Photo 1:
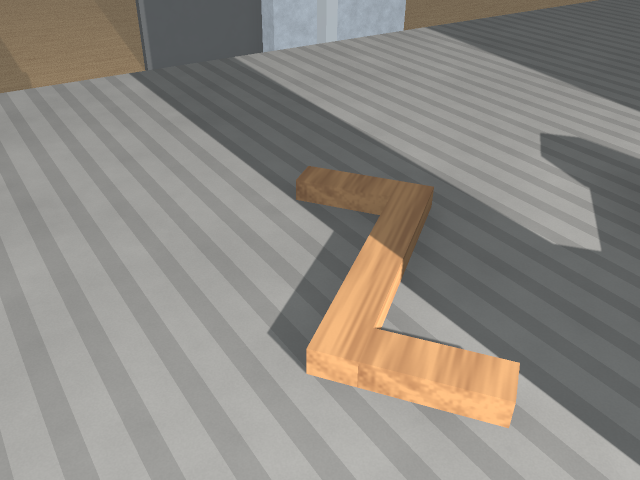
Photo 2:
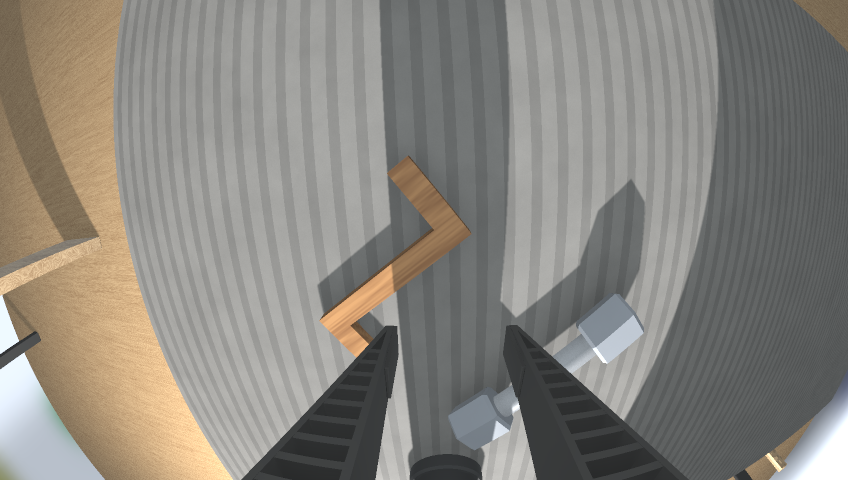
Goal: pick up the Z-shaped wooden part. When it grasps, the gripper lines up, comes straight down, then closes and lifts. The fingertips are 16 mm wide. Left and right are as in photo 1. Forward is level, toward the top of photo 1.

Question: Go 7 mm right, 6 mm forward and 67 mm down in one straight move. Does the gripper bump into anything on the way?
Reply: No
